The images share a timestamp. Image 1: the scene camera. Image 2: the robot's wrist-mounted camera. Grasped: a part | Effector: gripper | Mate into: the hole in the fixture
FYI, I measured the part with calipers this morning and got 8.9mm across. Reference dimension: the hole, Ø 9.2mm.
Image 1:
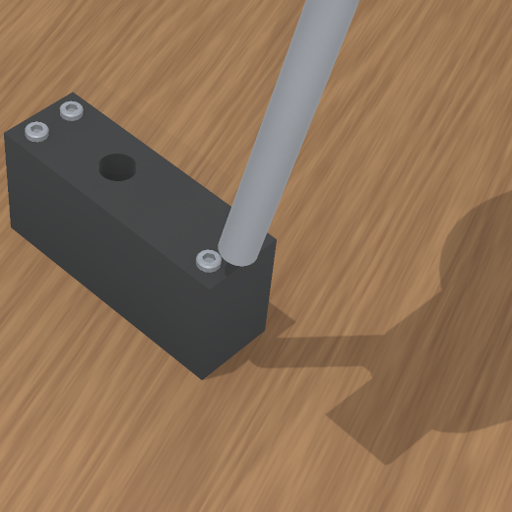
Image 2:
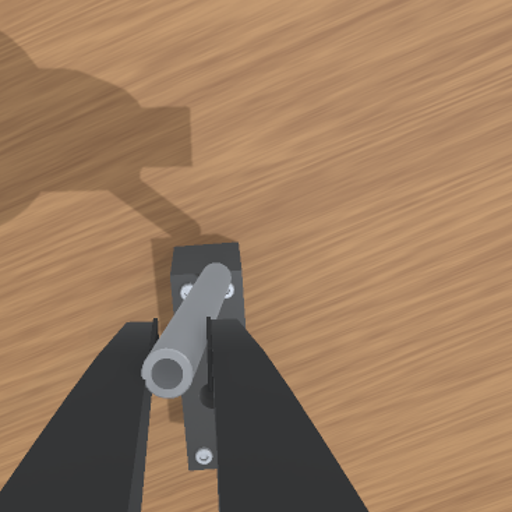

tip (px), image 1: [238, 249]
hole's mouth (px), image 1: [117, 167]
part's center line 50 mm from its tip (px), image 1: [300, 85]
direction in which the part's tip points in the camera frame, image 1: [-0.26, 0.60, 0.76]
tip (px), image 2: [216, 277]
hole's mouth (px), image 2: [213, 395]
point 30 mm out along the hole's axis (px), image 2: [214, 441]
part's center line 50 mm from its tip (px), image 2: [199, 309]
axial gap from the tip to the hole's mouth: 7 mm
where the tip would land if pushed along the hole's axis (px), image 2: [216, 270]
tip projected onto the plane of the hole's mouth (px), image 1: [235, 272]
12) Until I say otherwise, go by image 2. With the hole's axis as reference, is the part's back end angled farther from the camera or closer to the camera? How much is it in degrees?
closer, 9 deg
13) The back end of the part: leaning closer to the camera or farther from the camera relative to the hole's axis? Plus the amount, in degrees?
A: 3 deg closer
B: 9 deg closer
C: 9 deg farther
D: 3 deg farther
B
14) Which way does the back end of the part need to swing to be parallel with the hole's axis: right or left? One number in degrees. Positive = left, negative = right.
-5
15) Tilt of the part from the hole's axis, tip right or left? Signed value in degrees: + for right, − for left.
5
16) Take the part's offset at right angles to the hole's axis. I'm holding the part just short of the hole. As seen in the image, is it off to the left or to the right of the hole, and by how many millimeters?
To the right, 1 mm
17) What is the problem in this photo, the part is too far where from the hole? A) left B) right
B
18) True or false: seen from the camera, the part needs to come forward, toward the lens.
False
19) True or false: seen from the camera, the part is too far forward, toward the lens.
True
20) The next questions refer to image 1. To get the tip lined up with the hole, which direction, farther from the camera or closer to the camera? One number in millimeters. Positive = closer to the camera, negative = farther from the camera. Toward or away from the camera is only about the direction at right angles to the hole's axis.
-31
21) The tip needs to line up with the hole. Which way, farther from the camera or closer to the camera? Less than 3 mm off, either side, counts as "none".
farther
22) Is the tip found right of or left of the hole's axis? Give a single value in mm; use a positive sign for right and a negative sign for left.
28
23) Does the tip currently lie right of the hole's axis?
yes
